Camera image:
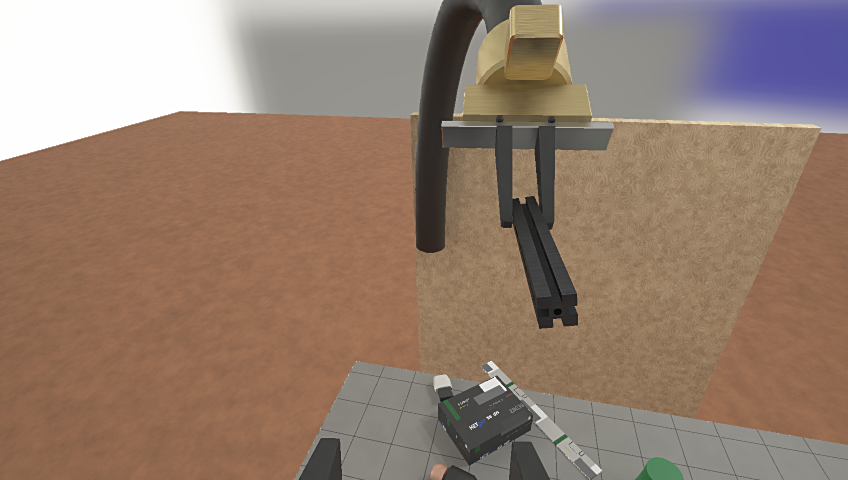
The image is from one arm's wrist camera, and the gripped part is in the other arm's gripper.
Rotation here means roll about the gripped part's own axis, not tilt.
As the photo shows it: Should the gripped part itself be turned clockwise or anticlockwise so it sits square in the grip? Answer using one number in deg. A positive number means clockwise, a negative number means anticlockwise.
10
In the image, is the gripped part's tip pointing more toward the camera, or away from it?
toward
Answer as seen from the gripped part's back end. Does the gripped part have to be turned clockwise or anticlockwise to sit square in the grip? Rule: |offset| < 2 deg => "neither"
anticlockwise
